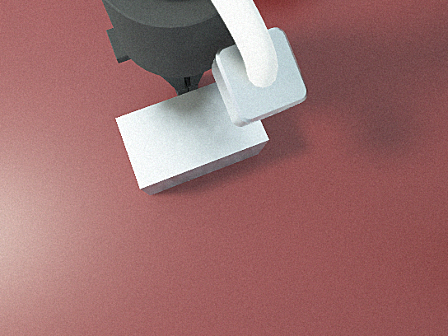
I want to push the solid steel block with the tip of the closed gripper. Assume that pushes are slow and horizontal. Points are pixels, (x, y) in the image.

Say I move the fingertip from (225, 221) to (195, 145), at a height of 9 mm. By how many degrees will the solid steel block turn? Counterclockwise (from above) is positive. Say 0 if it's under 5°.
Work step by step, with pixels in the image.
In the image, it goes mostly up.
The center of mass is at (192, 137). Projected to the push's height, it's at (192, 142).
The push's line passes through the center of mass.
Pushing up, through the center of mass, slides it with almost no turn.
Answer: 0
